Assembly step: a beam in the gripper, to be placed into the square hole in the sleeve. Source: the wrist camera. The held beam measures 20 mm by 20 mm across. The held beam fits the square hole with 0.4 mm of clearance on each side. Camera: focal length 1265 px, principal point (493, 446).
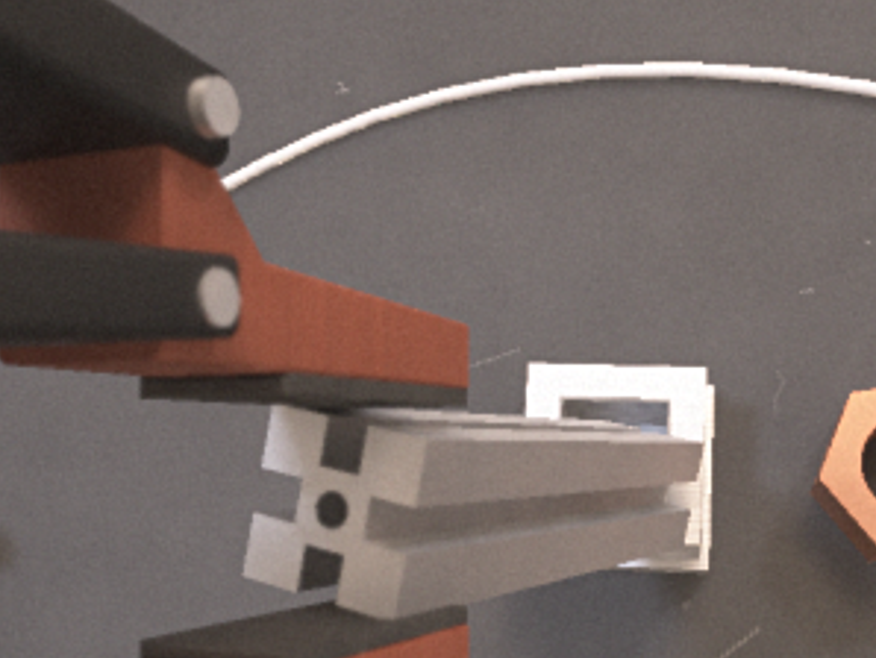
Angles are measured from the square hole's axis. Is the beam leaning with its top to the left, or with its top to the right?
Top to the left
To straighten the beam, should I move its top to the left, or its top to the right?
Top to the right
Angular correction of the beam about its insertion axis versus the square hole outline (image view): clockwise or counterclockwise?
counterclockwise
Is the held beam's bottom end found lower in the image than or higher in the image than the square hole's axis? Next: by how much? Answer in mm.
Lower, 7.8 mm
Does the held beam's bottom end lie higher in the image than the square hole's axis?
No
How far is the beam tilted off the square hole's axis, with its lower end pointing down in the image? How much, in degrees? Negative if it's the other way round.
-12
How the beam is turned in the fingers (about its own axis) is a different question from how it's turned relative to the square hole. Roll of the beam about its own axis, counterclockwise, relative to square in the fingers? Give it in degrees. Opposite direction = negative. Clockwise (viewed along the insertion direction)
-12
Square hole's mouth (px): (612, 451)
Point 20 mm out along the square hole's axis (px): (608, 427)
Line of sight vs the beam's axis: 18°
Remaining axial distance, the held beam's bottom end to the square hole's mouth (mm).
Unclear from nearly end-on: about 3 to 29 mm. A look from the side would help.
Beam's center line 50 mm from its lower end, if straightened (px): (638, 419)
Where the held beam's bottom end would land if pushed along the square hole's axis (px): (643, 490)
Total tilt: 21°
